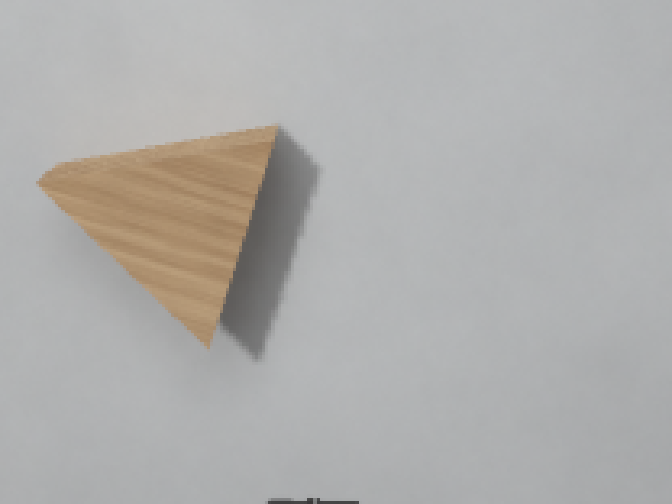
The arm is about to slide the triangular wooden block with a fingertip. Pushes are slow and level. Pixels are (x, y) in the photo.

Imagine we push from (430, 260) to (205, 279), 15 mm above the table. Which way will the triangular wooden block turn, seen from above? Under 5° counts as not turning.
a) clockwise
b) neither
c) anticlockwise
a
